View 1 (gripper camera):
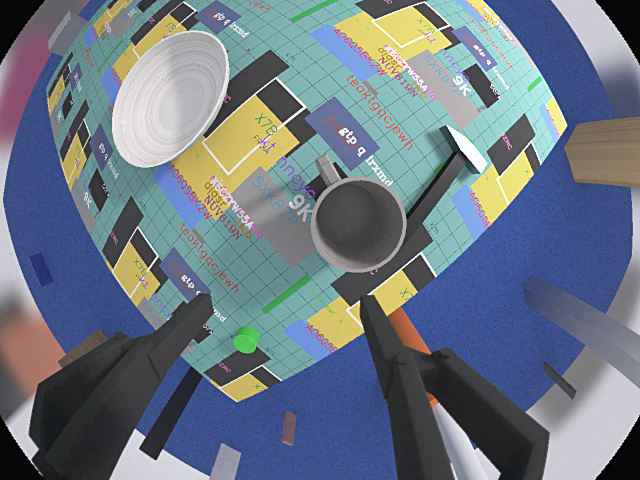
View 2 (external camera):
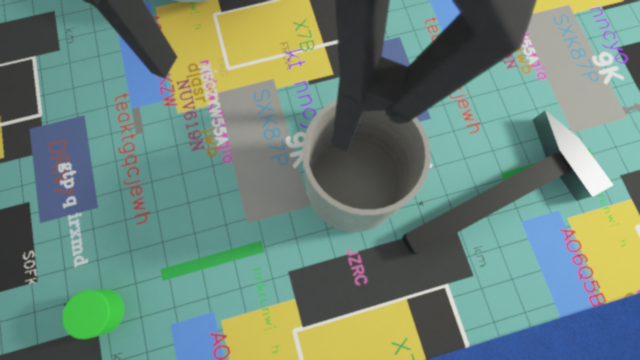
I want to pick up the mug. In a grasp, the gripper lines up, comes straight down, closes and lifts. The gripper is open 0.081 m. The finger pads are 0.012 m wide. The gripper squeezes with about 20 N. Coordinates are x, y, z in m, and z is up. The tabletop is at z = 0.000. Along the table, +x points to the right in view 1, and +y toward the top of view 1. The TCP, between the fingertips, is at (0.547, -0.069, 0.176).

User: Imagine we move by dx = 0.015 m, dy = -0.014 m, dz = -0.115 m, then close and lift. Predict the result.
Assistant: A finger hits the mug on the way in.
